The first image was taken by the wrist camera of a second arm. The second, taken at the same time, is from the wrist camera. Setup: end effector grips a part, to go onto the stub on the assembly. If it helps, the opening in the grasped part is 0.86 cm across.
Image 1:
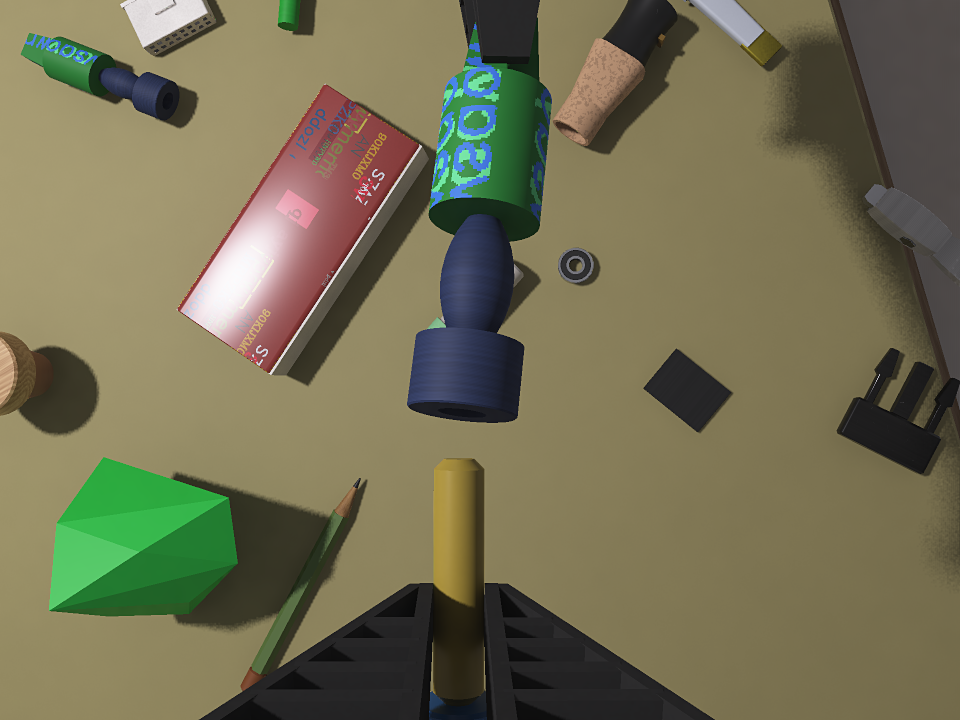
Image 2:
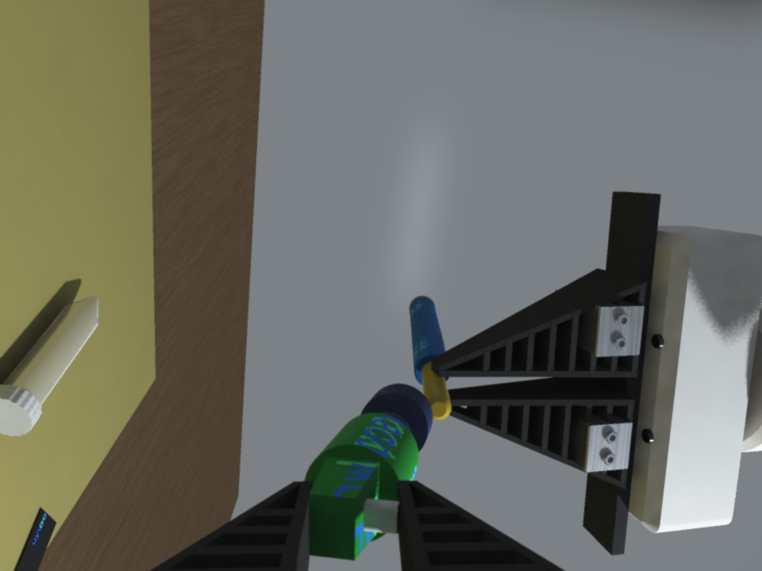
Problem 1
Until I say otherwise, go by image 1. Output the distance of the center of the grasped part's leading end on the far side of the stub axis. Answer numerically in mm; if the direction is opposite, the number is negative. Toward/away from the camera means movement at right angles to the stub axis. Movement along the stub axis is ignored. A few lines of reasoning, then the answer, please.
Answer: Image 1: leading end at (462, 412), stub at (459, 458)
Image 2: leading end at (400, 415), stub at (438, 409)
Let g be the gap along the axis, d the offset away from image 1's camera, and s the offset to the right in image 1
s ≈ 0.5 mm
In image 1 it looks 7.9 mm out along the axis: 1.0 g + 0.07 d = 7.9
In image 2 it looks -11.4 mm across the axis (right is positive): -0.98 d + 0.19 s = -11.4
Solving: g = 7.1 mm, d = 11.7 mm
Answer: 11.7
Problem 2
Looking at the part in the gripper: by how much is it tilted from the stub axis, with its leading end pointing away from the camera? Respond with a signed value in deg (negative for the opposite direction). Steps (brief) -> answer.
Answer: If it were straight, the part would be seen about 89° from end-on
It's seen about 99° from end-on
Its back end leans 99 - 89 = 10° away from the camera, so its leading end points toward the camera
Answer: -10
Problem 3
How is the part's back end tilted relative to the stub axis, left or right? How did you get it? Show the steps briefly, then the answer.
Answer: Leading end at (462, 412)
50 mm back along its center line: (492, 151)
If it were straight, that would be at (462, 130)
The difference has a component of 30.1 px right
At about 5.47 px/mm, that's 30.1 / 5.47 = 5.5 mm
Its back end leans asin(5.5 / 50) = 6° that way, so its leading end points left
Answer: right
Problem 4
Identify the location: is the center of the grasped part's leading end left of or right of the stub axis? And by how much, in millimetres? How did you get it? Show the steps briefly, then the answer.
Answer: Leading end at (462, 412), stub at (459, 458)
Gap along the axis ≈ 7.2 mm
Pushed straight on, it lands at (461, 454)
Its miss has a component of 2.8 px right
Scale that way ≈ 6.01 px/mm
Offset = 2.8 / 6.01 = 0.5 mm
Answer: right, 0.5 mm
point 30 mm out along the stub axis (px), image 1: (459, 271)
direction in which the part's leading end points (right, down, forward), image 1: [-0.11, 0.97, -0.22]
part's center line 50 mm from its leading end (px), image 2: (363, 475)
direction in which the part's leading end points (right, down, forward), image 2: [0.19, -0.06, 0.98]
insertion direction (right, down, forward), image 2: [0.03, -0.18, 0.98]
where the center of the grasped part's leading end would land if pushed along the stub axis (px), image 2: (400, 406)
